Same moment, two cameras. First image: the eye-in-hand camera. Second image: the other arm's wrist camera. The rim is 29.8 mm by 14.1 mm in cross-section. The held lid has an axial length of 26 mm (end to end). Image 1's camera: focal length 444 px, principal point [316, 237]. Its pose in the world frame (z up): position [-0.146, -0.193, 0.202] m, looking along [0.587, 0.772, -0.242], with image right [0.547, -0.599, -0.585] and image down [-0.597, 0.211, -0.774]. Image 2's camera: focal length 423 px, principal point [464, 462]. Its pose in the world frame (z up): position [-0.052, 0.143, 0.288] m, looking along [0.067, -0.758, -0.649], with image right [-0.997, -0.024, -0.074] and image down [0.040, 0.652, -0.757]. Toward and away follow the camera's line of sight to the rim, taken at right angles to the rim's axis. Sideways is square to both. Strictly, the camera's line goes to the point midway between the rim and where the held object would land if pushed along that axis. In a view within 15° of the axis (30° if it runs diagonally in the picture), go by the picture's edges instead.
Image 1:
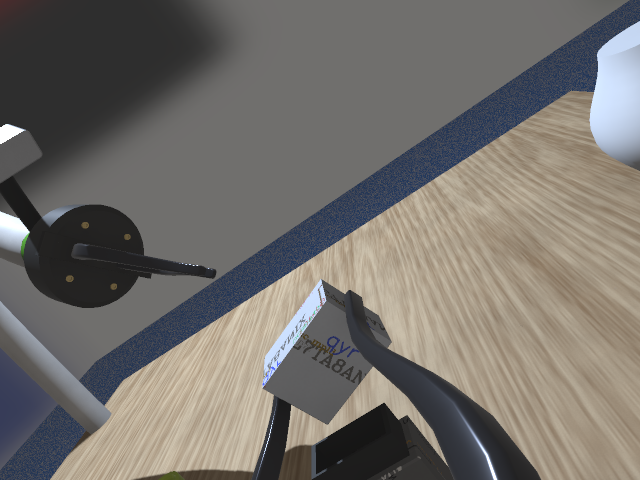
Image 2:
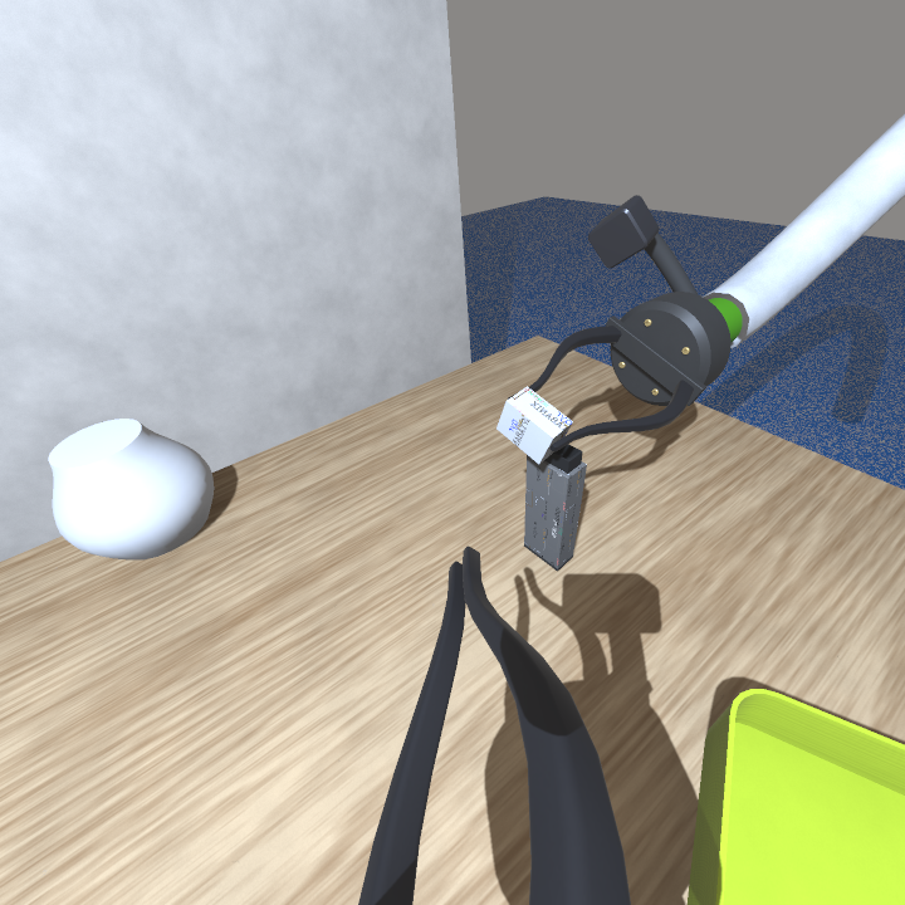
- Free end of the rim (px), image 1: [348, 439]
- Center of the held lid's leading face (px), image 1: [354, 368]
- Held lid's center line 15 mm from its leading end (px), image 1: [319, 347]
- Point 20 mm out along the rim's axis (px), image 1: [312, 396]
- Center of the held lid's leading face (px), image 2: [527, 438]
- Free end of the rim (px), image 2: [557, 446]
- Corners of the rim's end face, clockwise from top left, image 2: [533, 442], [546, 432], [582, 451], [569, 461]
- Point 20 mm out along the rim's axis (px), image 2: [559, 421]
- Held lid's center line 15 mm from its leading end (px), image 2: [534, 423]
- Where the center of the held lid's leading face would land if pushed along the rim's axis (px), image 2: [526, 451]
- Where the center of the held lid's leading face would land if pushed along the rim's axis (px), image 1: [371, 388]
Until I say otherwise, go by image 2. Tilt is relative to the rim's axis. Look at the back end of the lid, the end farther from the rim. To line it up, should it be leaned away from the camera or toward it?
Away
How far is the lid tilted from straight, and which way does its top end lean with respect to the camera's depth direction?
11 degrees, top end toward the camera
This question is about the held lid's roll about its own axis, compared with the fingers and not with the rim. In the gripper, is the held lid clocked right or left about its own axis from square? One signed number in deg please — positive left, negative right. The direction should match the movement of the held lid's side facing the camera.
-7
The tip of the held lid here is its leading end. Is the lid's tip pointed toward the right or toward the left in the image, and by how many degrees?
Toward the left, 16°
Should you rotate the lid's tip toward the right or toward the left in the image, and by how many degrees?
Toward the right, 16°
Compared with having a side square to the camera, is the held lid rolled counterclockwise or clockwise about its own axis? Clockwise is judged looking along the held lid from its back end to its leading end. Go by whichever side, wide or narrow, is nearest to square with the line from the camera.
Clockwise
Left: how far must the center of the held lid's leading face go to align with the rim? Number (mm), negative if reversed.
-19.6
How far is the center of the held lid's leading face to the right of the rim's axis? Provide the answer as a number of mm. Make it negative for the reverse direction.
-19.6
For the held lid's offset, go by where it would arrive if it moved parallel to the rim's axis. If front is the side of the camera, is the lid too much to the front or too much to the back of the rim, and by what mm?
Too much to the front, 6.6 mm.
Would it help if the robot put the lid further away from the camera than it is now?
Yes
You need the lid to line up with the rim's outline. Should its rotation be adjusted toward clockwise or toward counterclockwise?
It should be adjusted toward clockwise.
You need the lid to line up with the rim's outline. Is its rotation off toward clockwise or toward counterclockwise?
It's off toward counterclockwise.
